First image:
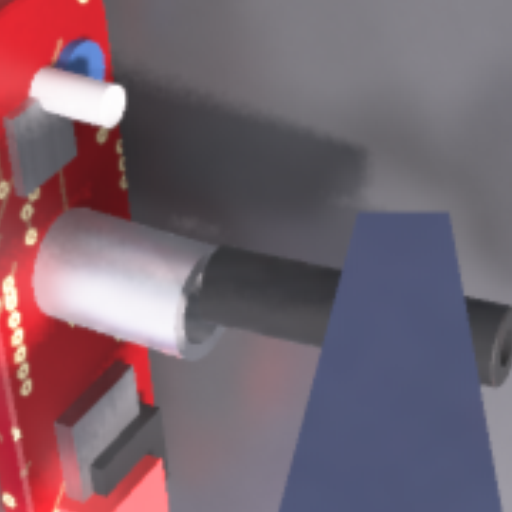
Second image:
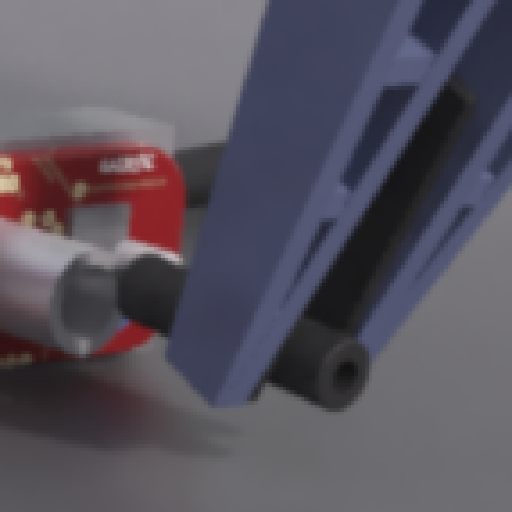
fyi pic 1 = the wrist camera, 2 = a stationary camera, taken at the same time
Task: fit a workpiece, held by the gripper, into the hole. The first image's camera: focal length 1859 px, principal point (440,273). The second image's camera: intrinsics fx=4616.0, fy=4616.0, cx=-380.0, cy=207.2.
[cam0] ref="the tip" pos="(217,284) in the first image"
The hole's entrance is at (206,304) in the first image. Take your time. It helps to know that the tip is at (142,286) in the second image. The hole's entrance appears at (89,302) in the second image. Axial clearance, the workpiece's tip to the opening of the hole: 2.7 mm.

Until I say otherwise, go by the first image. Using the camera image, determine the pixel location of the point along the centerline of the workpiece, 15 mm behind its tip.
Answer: (372,318)
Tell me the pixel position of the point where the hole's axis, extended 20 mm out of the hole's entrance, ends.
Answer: (400,364)
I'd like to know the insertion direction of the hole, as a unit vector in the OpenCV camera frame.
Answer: [-0.90, -0.26, 0.36]
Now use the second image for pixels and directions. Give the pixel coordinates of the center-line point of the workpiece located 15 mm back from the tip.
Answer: (251,335)
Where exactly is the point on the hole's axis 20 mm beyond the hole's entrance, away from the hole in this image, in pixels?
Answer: (235,348)
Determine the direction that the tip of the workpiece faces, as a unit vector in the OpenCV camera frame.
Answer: [-0.61, -0.30, 0.73]
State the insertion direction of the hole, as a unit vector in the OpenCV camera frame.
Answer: [-0.62, -0.20, 0.76]
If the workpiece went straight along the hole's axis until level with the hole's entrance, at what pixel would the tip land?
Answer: (123,280)
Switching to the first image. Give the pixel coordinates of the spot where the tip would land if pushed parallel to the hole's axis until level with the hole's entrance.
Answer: (191,276)
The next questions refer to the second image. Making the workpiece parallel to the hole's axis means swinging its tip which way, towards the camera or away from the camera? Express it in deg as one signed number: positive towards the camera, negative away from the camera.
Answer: -2.2
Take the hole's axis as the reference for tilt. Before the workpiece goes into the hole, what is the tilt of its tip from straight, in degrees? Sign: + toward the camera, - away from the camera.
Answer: +2.2°
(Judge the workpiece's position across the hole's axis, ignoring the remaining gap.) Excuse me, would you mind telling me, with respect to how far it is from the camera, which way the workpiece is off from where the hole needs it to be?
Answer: Too far from the camera
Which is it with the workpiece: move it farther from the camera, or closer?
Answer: Move it closer to the camera, 3.7 mm.
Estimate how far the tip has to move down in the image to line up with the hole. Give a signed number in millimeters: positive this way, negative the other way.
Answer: 3.0
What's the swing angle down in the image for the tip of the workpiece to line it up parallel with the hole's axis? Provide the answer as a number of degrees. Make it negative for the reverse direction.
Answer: 5.1
